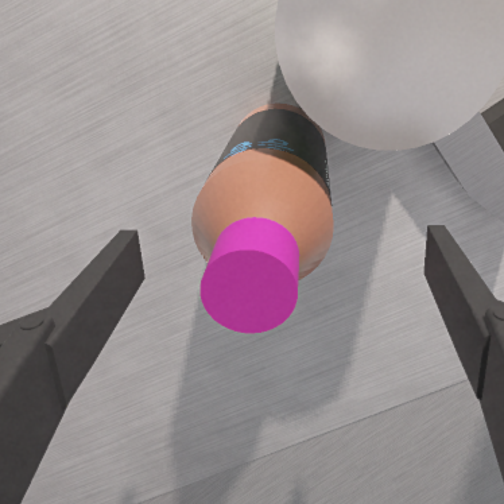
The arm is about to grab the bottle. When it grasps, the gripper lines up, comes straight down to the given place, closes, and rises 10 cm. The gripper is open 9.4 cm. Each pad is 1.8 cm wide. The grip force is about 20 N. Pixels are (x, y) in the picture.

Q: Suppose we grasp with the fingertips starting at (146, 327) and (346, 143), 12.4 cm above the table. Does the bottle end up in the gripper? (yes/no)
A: yes
